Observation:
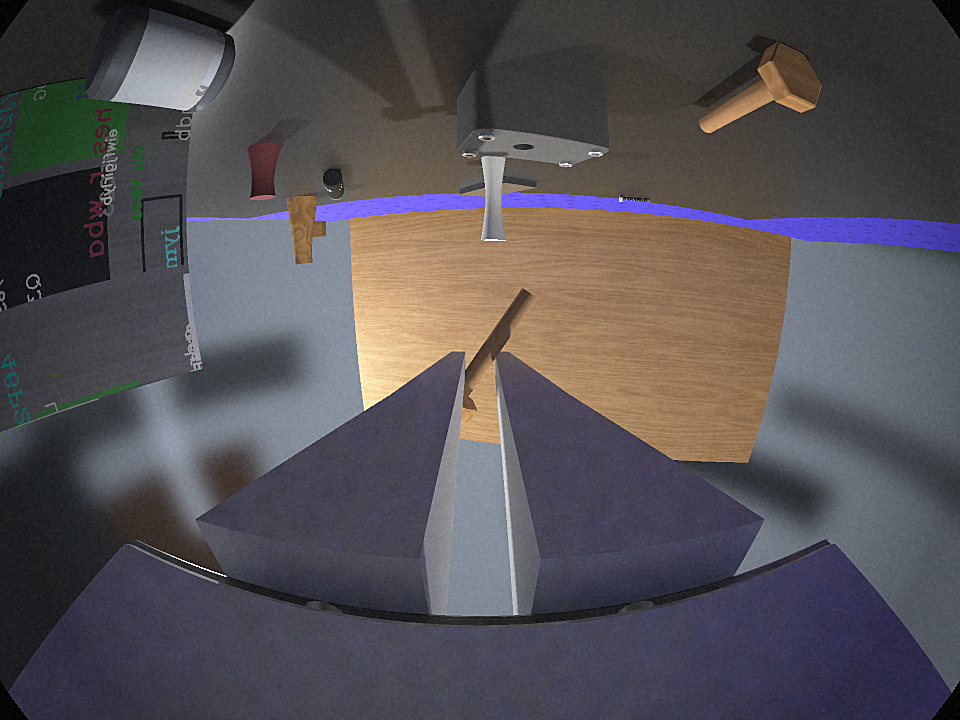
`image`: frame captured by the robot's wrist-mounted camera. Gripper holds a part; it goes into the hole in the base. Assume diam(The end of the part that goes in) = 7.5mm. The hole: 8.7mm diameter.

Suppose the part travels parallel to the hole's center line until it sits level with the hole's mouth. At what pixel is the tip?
[530, 147]

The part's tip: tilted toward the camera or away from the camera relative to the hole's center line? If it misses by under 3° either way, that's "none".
Away

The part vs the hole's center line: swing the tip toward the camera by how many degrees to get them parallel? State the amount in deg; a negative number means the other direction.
11

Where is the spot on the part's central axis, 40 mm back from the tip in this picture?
[474, 372]

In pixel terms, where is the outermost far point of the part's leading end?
[528, 293]

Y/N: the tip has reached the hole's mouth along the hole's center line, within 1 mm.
No

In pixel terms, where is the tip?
[529, 293]

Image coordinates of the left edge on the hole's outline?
[512, 146]

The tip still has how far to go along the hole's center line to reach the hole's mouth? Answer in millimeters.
60.6 mm

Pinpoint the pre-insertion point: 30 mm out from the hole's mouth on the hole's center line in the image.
[523, 218]

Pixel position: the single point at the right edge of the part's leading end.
[537, 298]

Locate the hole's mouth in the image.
[523, 147]

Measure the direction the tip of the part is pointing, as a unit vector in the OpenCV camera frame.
[0.56, -0.81, -0.16]
